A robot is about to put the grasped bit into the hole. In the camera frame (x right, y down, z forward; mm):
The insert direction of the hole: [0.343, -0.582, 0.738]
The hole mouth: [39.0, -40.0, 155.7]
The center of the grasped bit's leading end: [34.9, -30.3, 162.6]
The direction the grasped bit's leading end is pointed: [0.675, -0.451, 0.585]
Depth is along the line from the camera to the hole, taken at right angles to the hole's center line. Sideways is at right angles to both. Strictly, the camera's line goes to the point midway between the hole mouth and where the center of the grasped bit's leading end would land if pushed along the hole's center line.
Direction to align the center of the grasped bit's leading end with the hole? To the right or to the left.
right
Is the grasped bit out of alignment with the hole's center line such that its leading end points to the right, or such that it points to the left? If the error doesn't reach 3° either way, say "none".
right
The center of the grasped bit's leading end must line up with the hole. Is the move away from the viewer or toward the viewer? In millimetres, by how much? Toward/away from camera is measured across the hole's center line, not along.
toward, 12.3 mm
